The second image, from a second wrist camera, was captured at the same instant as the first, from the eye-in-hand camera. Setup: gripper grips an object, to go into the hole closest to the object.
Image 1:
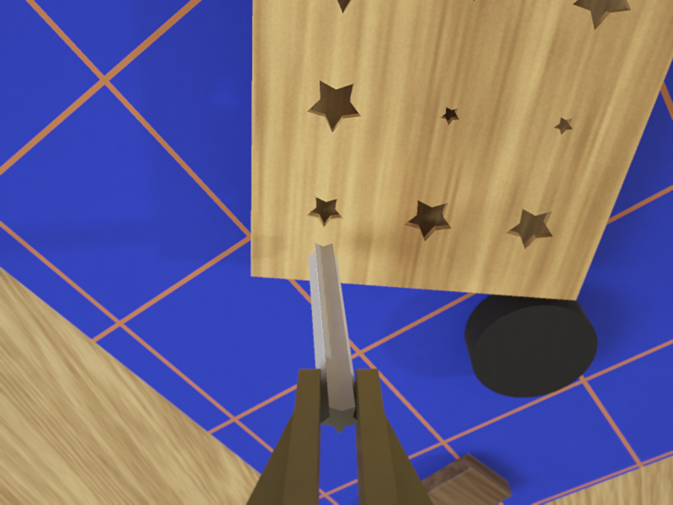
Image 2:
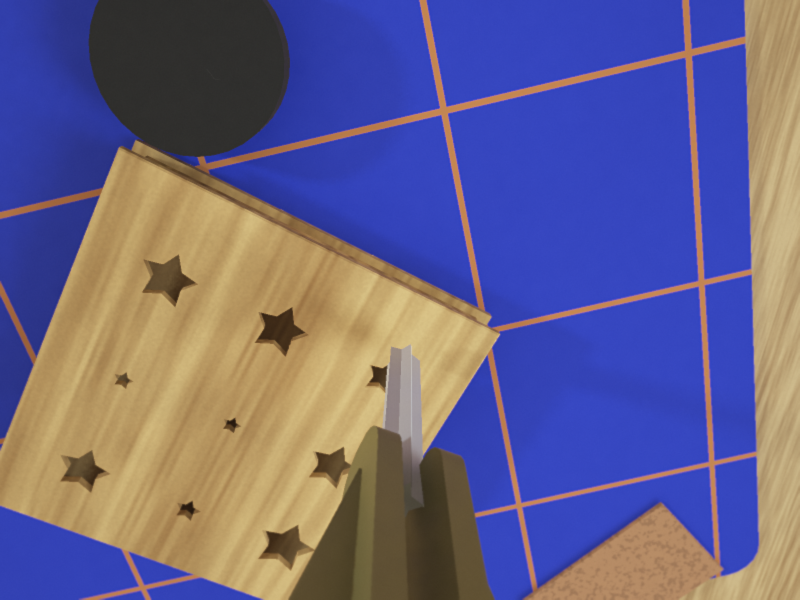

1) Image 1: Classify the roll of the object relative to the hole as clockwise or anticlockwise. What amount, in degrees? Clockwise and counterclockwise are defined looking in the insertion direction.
anticlockwise, 1°

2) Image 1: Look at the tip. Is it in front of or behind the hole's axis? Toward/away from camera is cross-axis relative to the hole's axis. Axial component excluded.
behind

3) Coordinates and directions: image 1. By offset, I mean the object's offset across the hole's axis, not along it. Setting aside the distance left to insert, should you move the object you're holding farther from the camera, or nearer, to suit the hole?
Nearer

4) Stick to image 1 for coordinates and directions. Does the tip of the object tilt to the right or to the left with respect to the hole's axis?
left
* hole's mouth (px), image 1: x=325, y=211
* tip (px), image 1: x=322, y=253
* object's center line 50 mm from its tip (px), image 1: x=338, y=398
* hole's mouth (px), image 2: x=384, y=378
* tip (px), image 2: x=403, y=357
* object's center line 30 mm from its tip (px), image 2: x=401, y=421
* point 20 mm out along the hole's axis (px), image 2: x=387, y=421
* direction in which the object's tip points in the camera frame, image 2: [0.02, -0.32, 0.95]
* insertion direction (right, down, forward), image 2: [-0.06, -0.36, 0.93]
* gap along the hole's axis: 5.9 mm
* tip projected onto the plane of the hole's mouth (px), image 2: x=401, y=347
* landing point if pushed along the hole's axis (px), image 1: x=323, y=241

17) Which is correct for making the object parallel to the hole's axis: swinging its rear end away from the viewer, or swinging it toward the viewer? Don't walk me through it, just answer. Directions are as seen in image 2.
away

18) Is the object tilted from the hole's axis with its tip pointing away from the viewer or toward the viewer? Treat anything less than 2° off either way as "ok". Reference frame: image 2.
away
